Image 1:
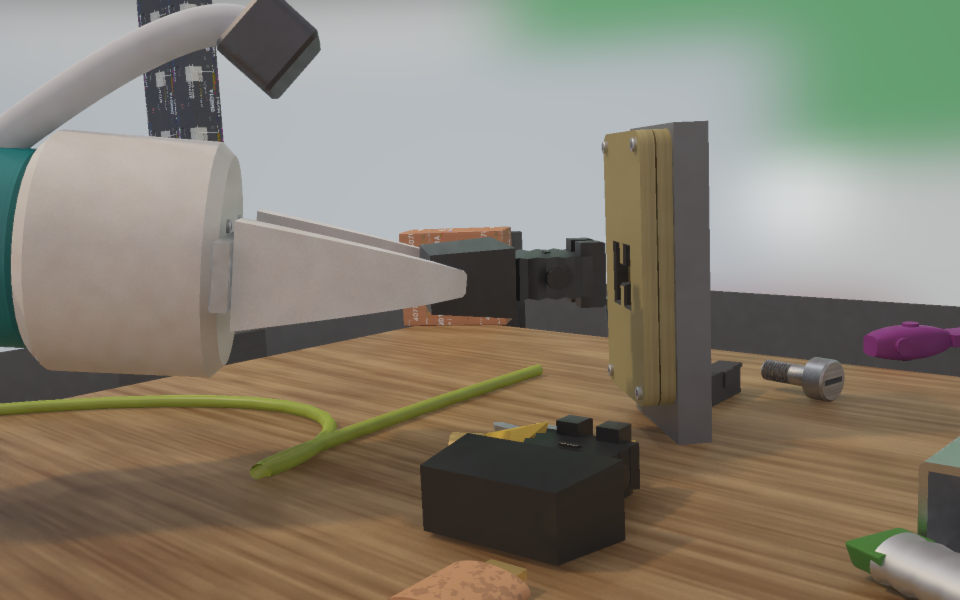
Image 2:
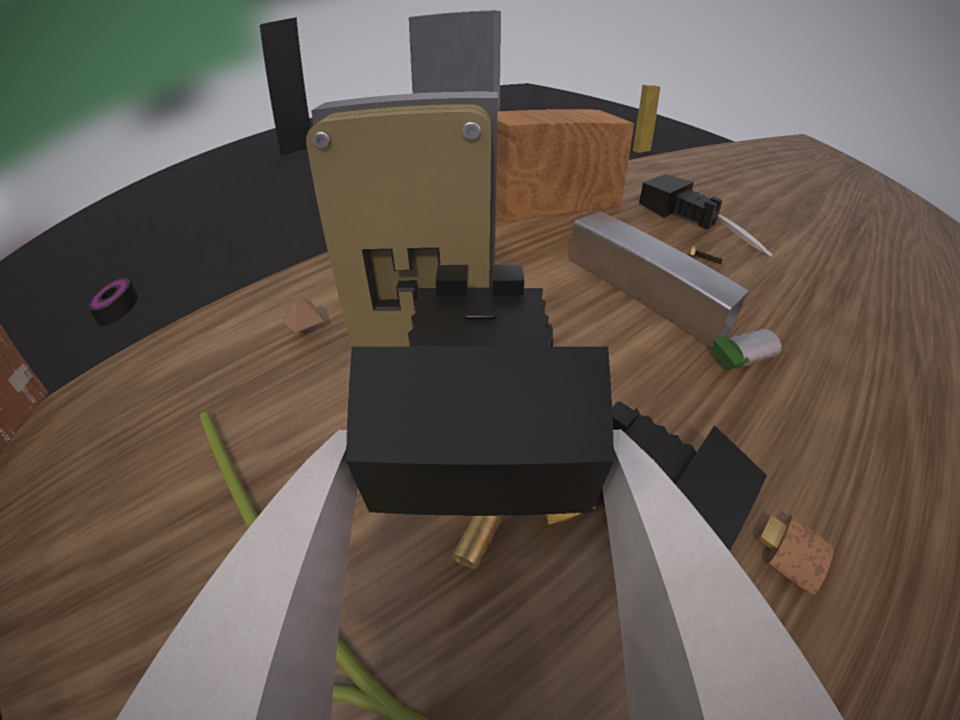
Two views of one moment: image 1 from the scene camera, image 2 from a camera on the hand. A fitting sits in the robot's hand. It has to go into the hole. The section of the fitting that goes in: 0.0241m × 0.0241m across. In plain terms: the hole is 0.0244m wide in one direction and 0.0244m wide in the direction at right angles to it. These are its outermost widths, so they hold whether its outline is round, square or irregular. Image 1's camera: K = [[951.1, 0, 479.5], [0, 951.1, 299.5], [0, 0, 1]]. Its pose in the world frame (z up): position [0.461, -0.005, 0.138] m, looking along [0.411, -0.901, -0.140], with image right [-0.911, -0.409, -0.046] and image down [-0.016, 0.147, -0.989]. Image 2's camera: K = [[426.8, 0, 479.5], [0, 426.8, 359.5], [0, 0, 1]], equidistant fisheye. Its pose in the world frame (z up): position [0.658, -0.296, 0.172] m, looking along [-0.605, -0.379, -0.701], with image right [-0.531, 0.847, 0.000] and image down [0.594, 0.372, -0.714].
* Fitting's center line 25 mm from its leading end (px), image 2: [479, 352]
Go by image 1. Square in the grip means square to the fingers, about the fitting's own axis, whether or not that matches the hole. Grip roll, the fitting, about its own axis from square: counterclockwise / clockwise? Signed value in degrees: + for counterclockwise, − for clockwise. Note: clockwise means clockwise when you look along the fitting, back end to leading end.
0
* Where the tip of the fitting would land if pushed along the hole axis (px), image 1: [640, 268]
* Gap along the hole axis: 16.5 mm
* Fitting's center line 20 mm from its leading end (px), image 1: [546, 273]
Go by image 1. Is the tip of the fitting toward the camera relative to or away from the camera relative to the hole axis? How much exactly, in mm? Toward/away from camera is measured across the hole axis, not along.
Toward, 27.1 mm
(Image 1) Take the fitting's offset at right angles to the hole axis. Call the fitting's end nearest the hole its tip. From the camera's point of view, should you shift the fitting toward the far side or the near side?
The far side
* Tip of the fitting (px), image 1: [597, 271]
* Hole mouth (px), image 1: [621, 274]
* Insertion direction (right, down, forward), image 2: [0.02, -0.70, 0.71]
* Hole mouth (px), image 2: [403, 281]
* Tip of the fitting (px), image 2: [479, 297]
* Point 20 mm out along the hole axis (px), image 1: [574, 277]
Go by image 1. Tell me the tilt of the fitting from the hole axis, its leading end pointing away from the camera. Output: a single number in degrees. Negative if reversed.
1
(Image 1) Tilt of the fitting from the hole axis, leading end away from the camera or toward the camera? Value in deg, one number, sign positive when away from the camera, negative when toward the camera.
1
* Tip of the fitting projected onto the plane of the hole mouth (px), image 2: [480, 268]
